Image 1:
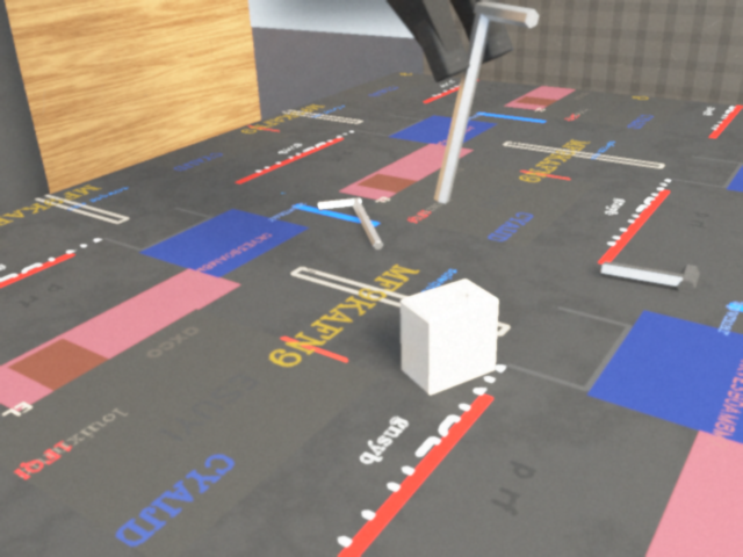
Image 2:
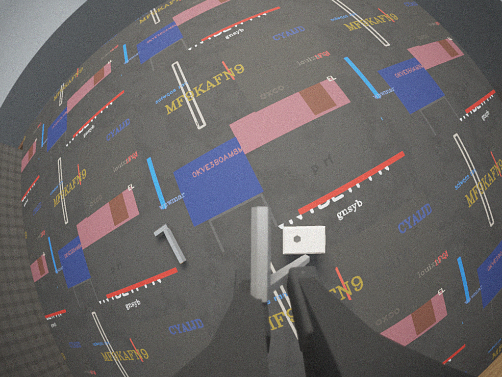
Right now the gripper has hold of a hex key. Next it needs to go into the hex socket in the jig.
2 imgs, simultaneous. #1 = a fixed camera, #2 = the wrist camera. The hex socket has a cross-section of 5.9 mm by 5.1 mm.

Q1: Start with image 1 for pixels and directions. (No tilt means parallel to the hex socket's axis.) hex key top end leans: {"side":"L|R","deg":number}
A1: {"side":"R","deg":12}
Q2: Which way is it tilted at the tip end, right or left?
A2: left
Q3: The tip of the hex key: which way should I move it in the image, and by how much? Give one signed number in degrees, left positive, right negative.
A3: -12°
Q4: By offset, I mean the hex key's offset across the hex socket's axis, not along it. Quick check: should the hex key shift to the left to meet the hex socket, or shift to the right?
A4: It should shift to the right.
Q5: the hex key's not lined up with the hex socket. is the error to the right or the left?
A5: to the left
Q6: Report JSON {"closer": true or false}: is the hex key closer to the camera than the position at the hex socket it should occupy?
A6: {"closer": false}
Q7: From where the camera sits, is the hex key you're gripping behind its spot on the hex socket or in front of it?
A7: Behind
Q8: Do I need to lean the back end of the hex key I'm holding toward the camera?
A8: Yes.
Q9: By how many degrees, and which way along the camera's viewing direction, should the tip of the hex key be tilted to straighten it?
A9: 8° away from the camera
